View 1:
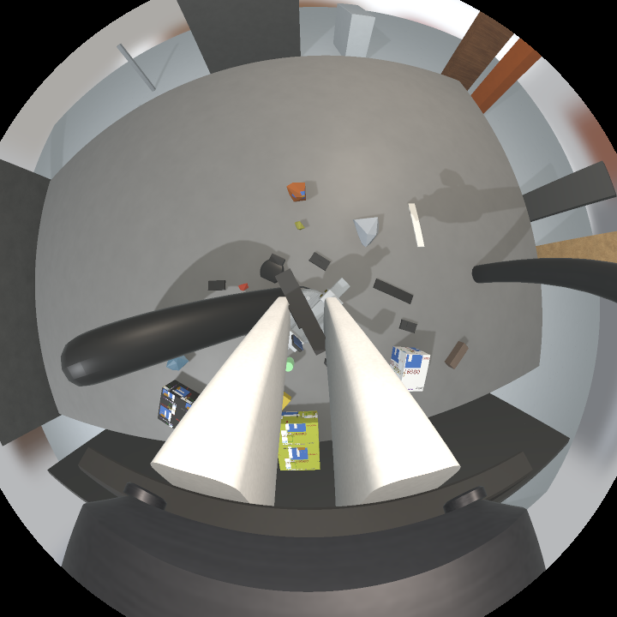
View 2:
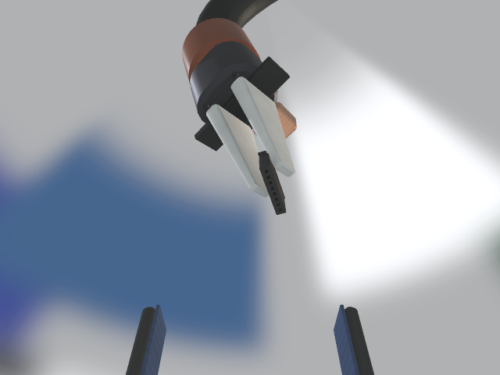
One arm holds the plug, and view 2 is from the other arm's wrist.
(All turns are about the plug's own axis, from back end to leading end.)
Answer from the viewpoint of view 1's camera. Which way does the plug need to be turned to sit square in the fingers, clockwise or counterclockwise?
clockwise

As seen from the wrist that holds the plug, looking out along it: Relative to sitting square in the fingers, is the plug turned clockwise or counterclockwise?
counterclockwise

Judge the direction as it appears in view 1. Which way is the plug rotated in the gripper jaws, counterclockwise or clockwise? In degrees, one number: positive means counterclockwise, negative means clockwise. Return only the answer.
28

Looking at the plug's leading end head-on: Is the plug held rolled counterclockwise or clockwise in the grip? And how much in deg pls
clockwise, 28°
